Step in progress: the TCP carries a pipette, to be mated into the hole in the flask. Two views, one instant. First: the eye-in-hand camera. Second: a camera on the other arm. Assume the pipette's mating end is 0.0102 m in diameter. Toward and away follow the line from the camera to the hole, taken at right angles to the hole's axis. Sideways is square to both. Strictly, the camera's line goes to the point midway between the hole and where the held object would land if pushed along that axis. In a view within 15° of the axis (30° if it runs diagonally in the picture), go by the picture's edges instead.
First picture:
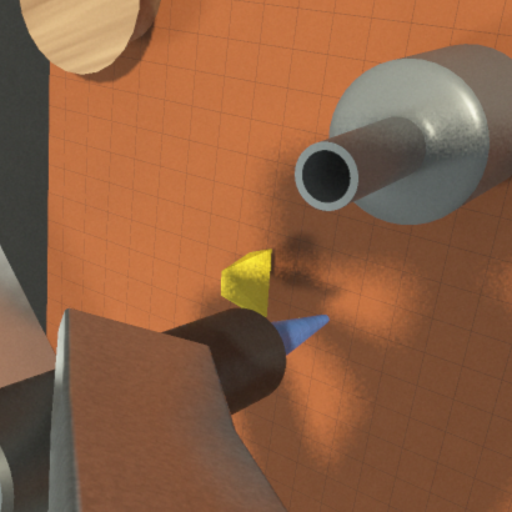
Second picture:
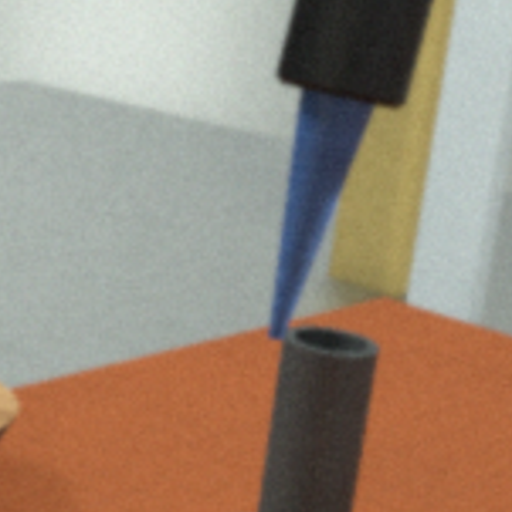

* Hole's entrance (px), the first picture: x=325, y=176
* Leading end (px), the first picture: x=324, y=319
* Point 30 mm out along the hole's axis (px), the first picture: x=249, y=208
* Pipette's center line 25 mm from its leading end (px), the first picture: x=269, y=343
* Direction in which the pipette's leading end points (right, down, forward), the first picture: [0.61, -0.18, 0.77]
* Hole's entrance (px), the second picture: x=330, y=340
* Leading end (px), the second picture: x=275, y=338
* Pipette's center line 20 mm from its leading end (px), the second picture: x=311, y=198
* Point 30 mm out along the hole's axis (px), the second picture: x=359, y=153
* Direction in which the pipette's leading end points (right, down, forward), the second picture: [-0.22, 0.97, 0.14]
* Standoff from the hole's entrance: 7.4 mm
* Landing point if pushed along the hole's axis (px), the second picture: x=267, y=388
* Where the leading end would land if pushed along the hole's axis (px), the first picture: x=340, y=308
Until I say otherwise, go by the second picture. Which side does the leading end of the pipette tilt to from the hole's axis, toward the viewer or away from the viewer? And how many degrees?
Toward, 6°
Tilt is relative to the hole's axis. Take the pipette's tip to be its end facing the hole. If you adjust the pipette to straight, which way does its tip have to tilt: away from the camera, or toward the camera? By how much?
Away from the camera, 6 degrees
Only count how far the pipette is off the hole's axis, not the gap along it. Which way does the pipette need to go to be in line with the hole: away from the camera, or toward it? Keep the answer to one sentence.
It needs to go away from the camera.
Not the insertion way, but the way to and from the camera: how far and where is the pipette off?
28.3 mm too close to the camera
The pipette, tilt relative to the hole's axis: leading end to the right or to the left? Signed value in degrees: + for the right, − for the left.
-6
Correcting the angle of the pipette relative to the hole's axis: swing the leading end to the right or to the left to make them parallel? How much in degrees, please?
Right, 6°
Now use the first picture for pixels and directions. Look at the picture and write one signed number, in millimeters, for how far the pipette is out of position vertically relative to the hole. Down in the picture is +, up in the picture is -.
+26.7 mm
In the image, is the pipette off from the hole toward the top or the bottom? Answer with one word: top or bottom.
bottom
